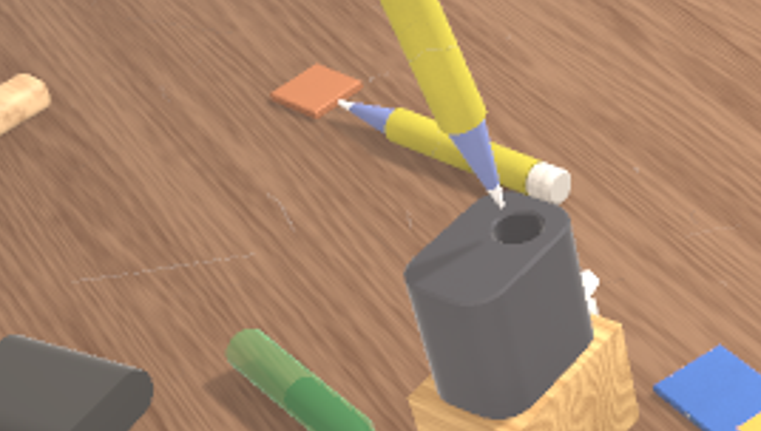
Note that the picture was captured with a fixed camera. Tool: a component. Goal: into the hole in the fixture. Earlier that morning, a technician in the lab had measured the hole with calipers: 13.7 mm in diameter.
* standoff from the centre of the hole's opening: 8 mm

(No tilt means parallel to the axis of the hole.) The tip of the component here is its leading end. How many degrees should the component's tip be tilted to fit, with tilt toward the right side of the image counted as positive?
-9°

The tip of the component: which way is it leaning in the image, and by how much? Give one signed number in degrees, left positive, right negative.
-9°
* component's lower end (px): [502, 206]
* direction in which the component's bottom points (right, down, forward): [0.22, 0.69, 0.69]
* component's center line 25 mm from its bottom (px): [469, 134]
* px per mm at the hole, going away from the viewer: 2.2
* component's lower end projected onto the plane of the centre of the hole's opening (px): [507, 229]
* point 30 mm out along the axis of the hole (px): [496, 136]
